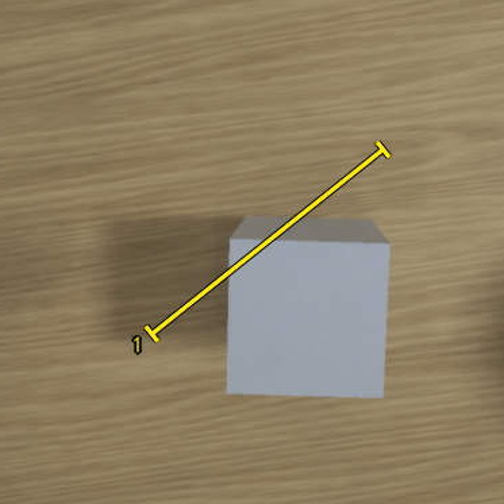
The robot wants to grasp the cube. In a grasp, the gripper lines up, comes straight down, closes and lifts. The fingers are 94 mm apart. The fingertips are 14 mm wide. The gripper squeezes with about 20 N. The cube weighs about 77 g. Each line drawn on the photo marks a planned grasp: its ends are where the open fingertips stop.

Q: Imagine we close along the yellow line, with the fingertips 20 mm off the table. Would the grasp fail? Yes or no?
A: Yes
